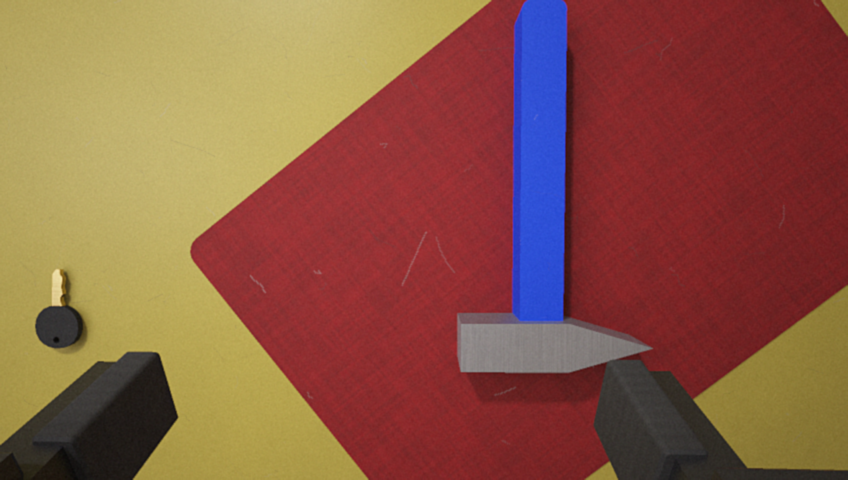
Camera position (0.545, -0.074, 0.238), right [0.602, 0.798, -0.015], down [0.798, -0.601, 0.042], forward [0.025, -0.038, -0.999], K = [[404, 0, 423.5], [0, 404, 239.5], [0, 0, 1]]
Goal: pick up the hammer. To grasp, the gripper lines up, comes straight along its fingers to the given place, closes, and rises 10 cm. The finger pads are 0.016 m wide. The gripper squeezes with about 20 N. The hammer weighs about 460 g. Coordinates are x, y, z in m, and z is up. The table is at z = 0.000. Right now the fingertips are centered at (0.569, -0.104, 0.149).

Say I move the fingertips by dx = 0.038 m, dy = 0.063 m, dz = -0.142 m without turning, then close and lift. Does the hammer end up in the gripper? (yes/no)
yes

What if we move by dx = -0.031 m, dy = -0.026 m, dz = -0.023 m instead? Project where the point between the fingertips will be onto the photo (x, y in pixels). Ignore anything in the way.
(252, 323)

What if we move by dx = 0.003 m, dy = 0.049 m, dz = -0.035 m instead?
(529, 255)

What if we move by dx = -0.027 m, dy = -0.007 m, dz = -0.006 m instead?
(293, 305)

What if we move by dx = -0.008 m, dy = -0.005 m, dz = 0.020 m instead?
(320, 418)

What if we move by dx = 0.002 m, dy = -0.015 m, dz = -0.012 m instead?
(346, 411)

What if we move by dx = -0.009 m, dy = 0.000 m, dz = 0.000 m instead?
(357, 356)

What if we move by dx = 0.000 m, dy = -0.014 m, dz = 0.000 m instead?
(334, 425)

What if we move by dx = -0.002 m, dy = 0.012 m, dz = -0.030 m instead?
(421, 319)
